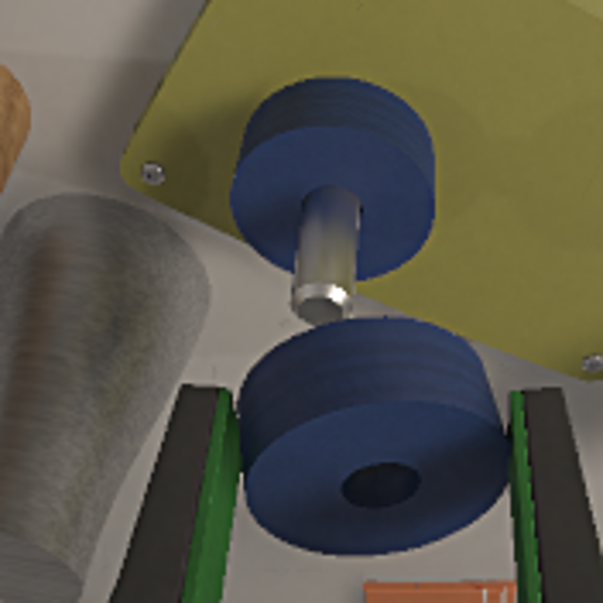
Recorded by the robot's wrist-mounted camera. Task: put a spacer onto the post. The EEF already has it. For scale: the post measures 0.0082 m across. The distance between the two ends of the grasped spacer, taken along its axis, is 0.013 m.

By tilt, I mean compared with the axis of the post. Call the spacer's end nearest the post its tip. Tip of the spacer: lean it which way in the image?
Right
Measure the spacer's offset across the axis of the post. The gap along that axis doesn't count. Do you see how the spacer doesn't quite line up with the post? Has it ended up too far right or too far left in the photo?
It's ended up too far right.
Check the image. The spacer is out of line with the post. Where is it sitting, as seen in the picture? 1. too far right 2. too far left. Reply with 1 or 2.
1
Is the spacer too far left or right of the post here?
right
